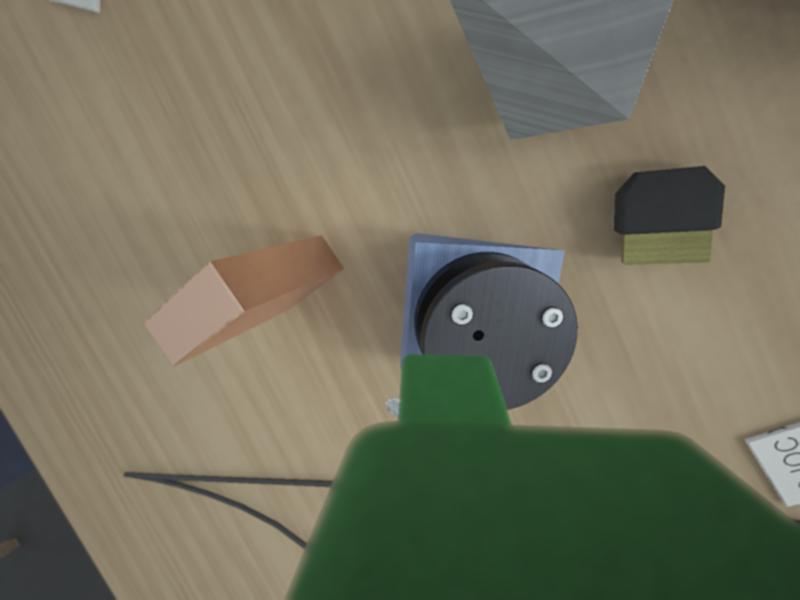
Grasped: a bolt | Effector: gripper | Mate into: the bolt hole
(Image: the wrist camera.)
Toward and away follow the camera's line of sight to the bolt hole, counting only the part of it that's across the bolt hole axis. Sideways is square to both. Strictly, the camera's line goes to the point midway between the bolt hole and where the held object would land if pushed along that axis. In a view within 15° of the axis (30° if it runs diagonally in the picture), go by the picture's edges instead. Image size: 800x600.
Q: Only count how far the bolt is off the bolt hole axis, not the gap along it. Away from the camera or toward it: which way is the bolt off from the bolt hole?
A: toward
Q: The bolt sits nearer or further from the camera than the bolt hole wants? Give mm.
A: Nearer, 14.8 mm.
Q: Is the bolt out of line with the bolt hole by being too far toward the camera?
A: Yes
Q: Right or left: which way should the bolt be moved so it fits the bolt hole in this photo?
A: right
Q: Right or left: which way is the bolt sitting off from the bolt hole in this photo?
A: left
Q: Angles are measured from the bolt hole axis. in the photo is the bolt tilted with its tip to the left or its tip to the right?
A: left
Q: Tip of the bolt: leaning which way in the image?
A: Left
